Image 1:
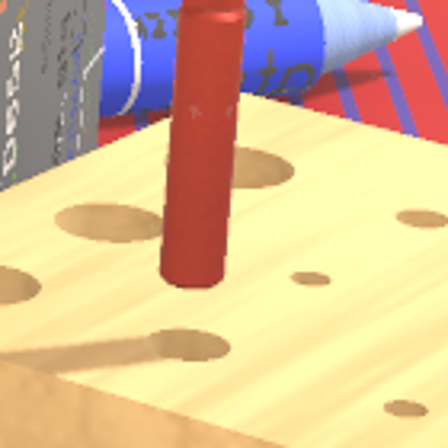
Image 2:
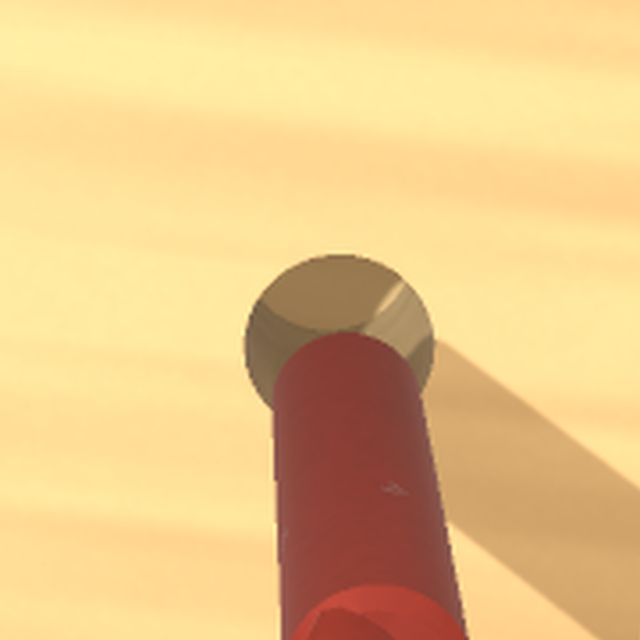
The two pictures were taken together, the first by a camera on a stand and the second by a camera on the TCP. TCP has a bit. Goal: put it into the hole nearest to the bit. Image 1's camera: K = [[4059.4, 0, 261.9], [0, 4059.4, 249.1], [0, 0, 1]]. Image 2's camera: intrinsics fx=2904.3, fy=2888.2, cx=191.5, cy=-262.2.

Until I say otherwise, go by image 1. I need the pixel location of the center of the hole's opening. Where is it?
[187, 344]
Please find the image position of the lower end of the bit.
[191, 280]
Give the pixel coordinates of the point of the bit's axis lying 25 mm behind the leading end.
[208, 61]
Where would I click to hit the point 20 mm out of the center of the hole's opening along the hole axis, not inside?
[201, 172]
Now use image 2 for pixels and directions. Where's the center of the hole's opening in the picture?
[339, 346]
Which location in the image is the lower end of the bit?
[346, 399]
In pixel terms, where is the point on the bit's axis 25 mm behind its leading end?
[371, 614]
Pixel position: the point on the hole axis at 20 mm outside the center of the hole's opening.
[356, 493]
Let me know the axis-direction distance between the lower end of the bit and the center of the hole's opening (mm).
7 mm
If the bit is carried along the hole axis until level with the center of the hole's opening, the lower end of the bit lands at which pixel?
[340, 349]
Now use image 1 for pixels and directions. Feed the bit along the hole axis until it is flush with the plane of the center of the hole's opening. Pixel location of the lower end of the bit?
[186, 344]
